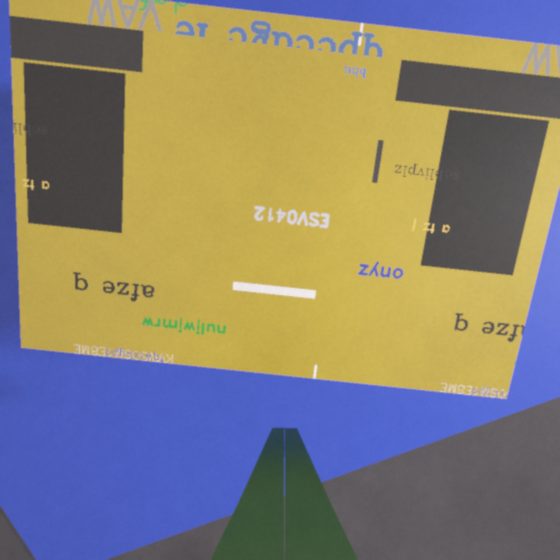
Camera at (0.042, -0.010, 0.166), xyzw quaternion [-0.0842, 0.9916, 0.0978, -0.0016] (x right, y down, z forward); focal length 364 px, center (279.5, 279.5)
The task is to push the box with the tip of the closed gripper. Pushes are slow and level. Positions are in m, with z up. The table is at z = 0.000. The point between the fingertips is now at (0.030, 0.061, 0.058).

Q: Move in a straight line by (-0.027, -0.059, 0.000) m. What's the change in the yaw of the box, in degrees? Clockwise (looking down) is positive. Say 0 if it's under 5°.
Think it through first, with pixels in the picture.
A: The push goes from (284, 433) to (407, 272).
In the picture, it goes mostly up.
The center of mass is at (283, 210).
The push's line passes right of the center of mass.
Pushing up, right of the center of mass, turns it counterclockwise.
Answer: -23

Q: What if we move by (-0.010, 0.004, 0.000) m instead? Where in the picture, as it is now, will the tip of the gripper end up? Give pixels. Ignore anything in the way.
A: (313, 448)

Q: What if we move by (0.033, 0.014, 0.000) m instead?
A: (180, 454)
